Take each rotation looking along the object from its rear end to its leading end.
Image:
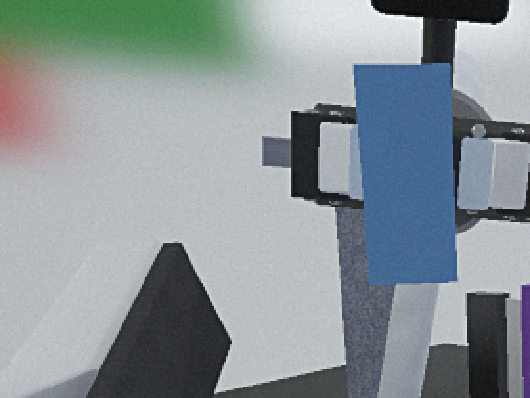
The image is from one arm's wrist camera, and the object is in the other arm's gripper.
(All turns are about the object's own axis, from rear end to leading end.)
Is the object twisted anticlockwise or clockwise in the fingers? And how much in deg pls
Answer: Clockwise, 6°
